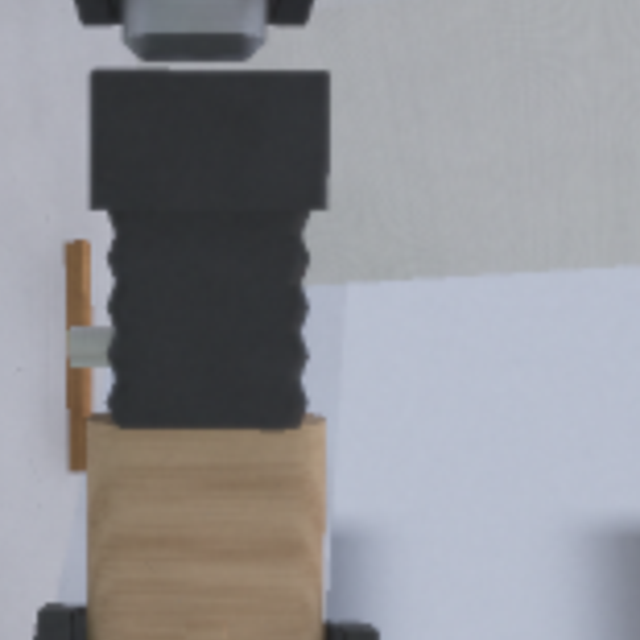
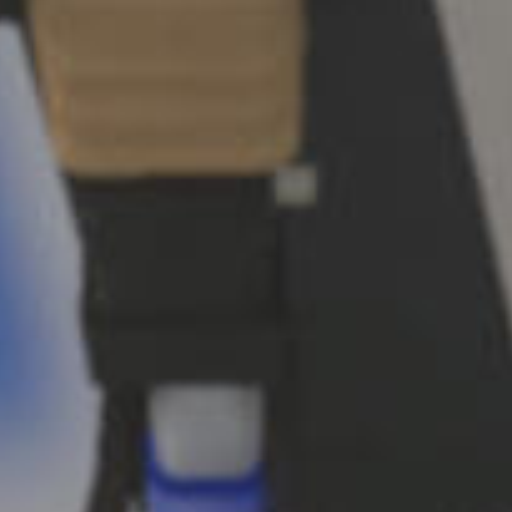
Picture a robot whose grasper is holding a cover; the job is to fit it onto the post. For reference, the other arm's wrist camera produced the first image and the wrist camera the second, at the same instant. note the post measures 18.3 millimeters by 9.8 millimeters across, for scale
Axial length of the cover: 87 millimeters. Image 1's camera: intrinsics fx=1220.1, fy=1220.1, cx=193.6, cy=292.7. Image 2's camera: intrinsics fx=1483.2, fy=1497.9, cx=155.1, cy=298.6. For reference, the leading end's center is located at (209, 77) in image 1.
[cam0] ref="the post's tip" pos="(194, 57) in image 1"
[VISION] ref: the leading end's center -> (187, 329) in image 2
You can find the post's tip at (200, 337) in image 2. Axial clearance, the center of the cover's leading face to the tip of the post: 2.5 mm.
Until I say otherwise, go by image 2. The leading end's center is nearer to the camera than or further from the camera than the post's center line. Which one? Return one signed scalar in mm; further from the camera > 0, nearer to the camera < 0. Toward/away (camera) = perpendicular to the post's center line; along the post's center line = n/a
0.3

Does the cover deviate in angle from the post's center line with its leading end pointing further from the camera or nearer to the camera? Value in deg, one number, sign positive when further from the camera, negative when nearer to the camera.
-6

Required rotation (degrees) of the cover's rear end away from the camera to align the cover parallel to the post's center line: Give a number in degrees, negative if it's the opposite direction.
-6

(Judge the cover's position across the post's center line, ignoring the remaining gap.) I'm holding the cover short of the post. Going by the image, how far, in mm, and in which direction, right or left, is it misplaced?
1.9 mm, left

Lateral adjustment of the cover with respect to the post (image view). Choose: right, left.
Right

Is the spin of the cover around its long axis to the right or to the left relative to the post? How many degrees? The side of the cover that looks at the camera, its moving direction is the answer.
0 degrees

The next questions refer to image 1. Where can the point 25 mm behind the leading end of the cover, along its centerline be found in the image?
(207, 273)

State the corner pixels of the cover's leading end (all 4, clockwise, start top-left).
(87, 68), (332, 69), (315, 86), (101, 85)

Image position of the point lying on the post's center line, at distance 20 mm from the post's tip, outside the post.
(194, 214)

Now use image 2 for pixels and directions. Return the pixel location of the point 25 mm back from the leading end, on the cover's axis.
(180, 229)

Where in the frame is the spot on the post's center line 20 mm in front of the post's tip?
(195, 273)

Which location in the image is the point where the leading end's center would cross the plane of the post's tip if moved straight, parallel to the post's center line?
(187, 337)

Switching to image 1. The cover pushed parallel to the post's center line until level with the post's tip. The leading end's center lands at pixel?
(209, 58)
